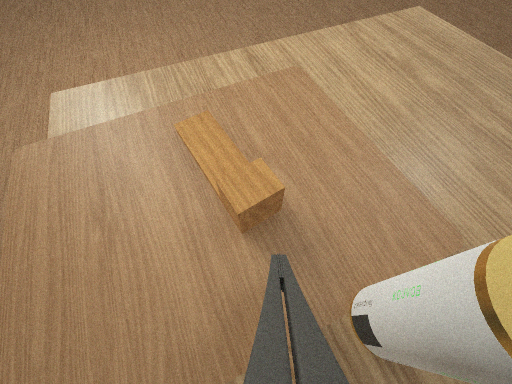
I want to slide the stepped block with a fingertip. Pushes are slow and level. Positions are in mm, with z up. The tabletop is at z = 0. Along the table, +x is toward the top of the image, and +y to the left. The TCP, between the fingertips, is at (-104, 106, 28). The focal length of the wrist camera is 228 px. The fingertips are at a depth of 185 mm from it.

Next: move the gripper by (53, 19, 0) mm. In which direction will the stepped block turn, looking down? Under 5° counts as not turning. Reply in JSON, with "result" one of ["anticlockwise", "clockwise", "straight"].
{"result": "straight"}

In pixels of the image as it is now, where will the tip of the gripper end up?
(254, 201)

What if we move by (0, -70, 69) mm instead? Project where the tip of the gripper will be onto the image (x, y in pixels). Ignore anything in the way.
(416, 228)

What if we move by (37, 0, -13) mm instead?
(275, 223)

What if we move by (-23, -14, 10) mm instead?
(300, 288)

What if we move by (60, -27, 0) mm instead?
(304, 195)

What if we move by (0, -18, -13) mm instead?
(298, 263)

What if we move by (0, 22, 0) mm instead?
(251, 260)

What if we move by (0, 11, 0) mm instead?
(265, 260)
